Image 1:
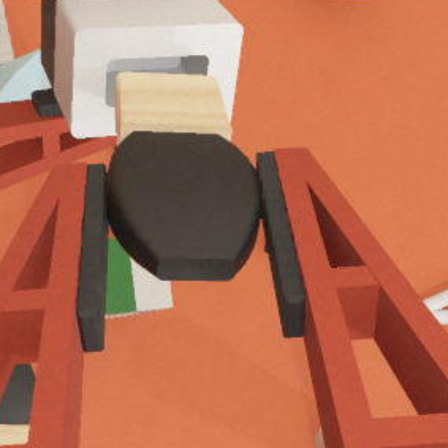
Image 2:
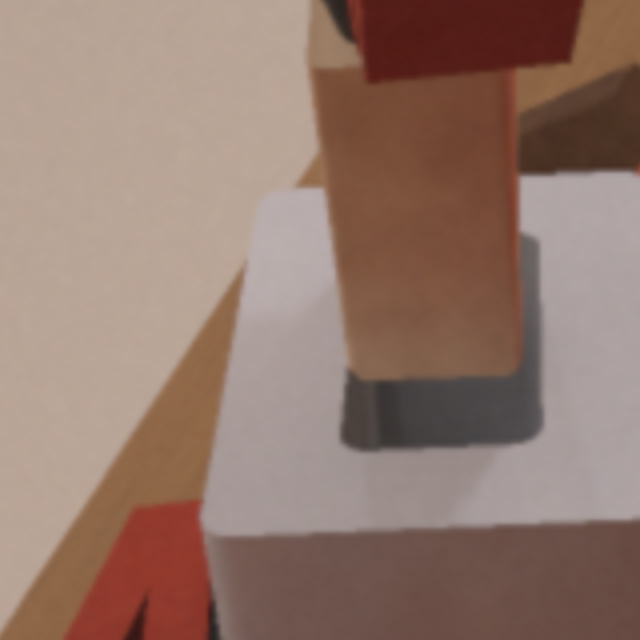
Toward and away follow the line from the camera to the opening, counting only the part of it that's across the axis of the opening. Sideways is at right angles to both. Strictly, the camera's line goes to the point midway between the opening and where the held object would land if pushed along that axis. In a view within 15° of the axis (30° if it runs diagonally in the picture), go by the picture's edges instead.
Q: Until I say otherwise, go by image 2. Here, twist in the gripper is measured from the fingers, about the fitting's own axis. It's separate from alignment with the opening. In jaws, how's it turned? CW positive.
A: +9°

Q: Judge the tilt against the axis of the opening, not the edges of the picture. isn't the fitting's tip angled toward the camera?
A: no
